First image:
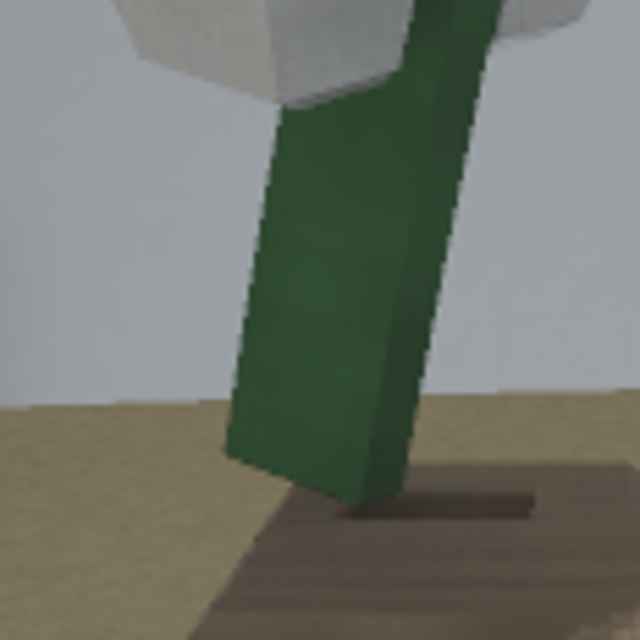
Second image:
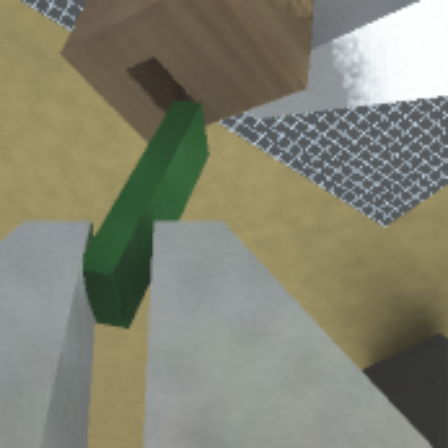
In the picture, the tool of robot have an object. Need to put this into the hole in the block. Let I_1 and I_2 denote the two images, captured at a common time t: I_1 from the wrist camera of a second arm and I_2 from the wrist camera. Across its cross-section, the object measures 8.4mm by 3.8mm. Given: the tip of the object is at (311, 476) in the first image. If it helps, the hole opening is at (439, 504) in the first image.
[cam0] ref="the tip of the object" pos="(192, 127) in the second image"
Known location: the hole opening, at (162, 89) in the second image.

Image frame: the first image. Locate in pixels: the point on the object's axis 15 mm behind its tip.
(363, 177)
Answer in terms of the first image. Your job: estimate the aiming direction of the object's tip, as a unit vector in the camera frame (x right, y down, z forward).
[-0.20, 0.95, 0.25]
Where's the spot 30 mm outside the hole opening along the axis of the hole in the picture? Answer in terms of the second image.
(97, 292)
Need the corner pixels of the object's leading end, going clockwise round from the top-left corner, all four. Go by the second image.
(174, 99), (202, 101), (209, 154), (183, 151)
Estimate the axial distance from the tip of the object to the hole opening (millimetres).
1.7 mm
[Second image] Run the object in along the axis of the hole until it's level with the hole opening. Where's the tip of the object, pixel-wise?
(194, 118)
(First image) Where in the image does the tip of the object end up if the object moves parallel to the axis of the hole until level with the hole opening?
(312, 508)
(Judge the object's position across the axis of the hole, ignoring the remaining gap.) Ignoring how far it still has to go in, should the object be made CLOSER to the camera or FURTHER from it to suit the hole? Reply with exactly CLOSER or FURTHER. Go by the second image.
CLOSER
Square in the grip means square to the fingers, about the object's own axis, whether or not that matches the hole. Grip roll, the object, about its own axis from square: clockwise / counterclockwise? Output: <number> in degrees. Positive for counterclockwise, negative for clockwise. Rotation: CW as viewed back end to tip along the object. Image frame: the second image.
8
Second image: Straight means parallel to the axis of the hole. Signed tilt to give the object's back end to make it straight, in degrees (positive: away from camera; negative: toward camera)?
+8°
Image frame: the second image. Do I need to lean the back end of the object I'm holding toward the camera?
No.
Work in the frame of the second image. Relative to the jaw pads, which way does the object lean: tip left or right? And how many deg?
right, 19°
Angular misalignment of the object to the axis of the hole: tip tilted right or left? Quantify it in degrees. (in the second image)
right, 9°
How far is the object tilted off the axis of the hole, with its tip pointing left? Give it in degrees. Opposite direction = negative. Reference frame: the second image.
-9
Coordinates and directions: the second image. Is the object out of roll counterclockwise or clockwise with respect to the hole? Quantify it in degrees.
clockwise, 26°
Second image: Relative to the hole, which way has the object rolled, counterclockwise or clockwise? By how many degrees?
clockwise, 26°
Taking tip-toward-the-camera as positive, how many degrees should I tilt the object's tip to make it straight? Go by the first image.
2 degrees
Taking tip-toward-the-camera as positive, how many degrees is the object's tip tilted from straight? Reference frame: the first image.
-2 degrees
